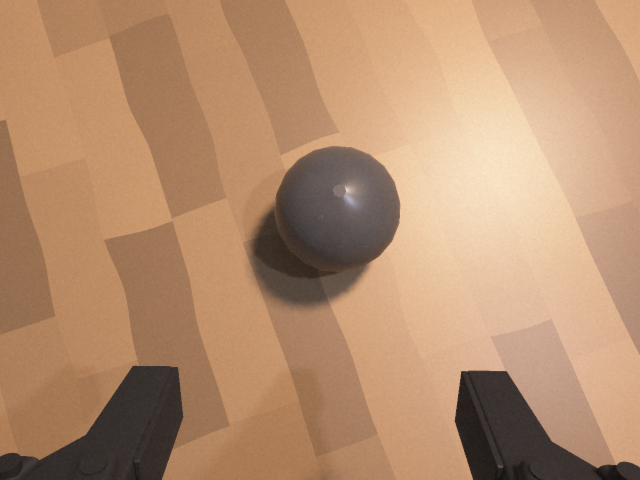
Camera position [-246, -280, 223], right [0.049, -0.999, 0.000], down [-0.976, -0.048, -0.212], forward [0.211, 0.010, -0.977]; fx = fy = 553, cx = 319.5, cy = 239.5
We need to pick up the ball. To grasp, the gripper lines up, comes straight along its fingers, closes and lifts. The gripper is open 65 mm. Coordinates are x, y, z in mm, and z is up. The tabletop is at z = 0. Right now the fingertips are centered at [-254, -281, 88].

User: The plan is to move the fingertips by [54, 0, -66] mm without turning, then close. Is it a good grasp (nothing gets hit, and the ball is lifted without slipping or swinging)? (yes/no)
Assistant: yes

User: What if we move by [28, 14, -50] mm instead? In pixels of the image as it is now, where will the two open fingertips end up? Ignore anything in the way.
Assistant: [184, 295] and [378, 298]

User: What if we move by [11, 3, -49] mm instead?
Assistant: [213, 348] and [413, 351]
